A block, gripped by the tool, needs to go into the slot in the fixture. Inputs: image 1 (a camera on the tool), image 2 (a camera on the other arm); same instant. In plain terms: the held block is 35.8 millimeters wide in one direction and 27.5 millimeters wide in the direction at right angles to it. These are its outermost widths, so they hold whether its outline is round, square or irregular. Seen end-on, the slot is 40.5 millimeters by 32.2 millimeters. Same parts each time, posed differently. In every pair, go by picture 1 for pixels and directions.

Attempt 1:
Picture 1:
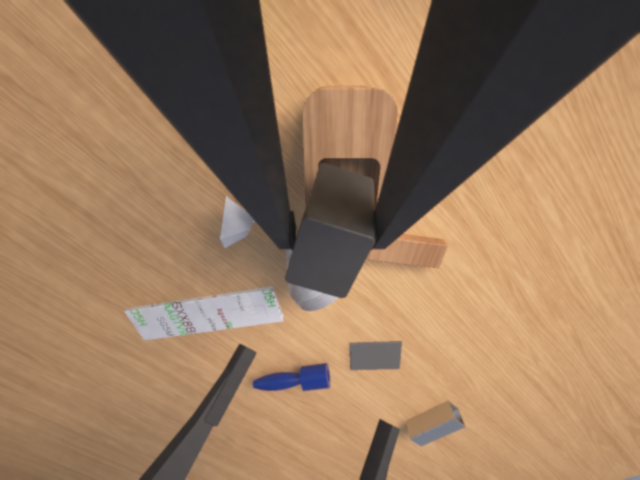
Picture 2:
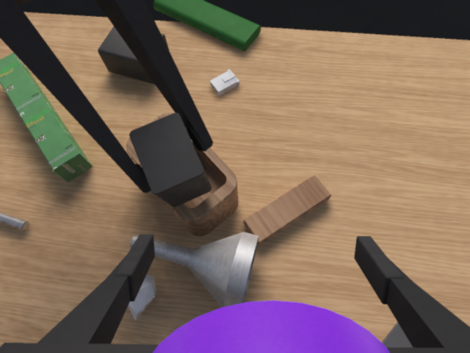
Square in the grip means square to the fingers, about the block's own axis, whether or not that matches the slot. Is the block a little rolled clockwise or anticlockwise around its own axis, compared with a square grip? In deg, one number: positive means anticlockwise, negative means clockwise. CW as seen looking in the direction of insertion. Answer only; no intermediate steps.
-15
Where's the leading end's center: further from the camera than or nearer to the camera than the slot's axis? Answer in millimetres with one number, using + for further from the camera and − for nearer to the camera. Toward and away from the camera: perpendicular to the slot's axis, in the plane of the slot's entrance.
-1.0
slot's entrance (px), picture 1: [347, 196]
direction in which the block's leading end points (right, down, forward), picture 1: [0.13, -0.62, 0.78]

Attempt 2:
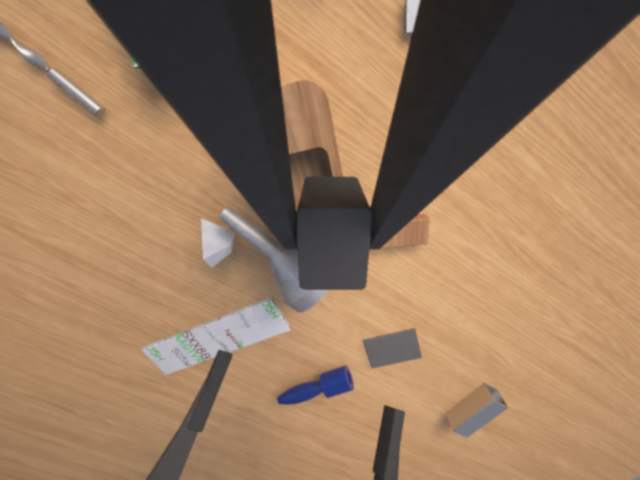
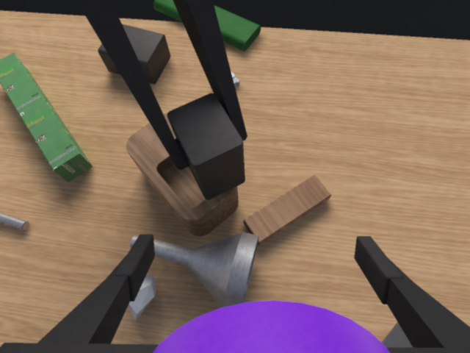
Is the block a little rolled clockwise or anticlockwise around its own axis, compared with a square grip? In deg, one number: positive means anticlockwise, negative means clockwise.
0
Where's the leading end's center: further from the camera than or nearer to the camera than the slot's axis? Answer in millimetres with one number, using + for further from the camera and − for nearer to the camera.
7.8
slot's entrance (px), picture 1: [305, 189]
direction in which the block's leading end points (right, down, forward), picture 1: [0.01, -0.43, 0.90]
